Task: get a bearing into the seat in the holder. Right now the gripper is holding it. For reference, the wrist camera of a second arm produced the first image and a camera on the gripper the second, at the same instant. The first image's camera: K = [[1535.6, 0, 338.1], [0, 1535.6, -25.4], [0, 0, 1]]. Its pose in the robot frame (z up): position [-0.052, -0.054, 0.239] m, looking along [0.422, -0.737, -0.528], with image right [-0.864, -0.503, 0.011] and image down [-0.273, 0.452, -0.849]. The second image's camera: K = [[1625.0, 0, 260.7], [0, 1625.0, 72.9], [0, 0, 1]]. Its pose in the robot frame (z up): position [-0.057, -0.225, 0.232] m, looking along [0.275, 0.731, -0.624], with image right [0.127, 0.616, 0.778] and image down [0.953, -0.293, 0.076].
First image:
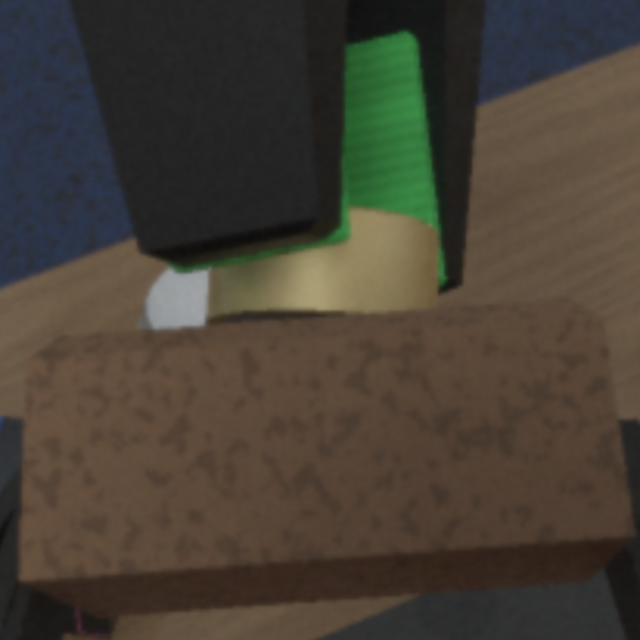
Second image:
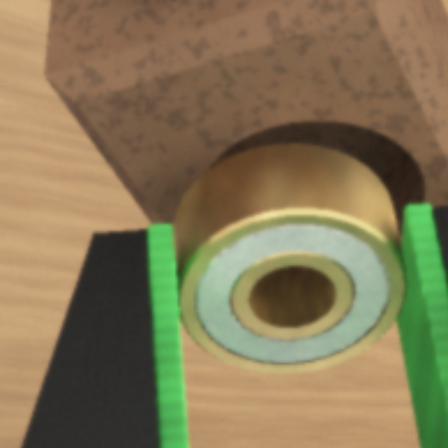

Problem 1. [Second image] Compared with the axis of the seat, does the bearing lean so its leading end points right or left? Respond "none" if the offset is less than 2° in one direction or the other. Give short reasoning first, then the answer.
Leading end at (283, 228)
10 mm back along its center line: (295, 317)
If it were straight, that would be at (288, 328)
The difference has a component of 7.4 px right
At about 12.92 px/mm, that's 7.4 / 12.92 = 0.6 mm
Its rear end leans asin(0.6 / 10) = 3° that way, so its leading end points left
Answer: Left
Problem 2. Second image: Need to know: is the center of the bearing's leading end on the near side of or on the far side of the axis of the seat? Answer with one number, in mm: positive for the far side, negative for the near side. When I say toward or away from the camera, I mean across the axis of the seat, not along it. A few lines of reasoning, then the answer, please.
The second image: leading end at (283, 228), seat at (312, 197)
The first image: leading end at (321, 328), seat at (316, 356)
Let g be the gap along the axis, d the offset away from the second image's camera, and s the offset to the right in the second image
s ≈ -2.5 mm
In the second image it looks 2.4 mm out along the axis: 0.77 g + 0.64 d + 0.01 s = 2.4
In the first image it looks 0.5 mm across the axis (right is positive): -0.93 d - 0.36 s = 0.5
Solving: g = 2.8 mm, d = 0.4 mm
Answer: 0.4
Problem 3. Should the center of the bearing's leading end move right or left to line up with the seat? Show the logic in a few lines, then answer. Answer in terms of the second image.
Leading end at (283, 228), seat at (312, 197)
Gap along the axis ≈ 2.8 mm
Pushed straight in, it lands at (282, 202)
Its miss has a component of 30.1 px left
Scale that way ≈ 12.04 px/mm
Offset = 30.1 / 12.04 = 2.5 mm
Answer: Right
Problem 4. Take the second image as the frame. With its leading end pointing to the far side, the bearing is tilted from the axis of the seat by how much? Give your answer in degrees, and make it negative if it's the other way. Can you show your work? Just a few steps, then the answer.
If it were straight, the bearing would be seen about 51° from end-on
It's seen about 43° from end-on
Its rear end leans 51 - 43 = 8° to the near side, so its leading end points to the far side
Answer: 8
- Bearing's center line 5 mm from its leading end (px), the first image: (324, 264)
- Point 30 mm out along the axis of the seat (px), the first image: (295, 3)
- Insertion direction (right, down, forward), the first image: [0.07, 0.89, -0.46]
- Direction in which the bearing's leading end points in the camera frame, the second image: [-0.08, -0.61, 0.79]
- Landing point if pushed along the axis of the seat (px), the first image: (323, 363)
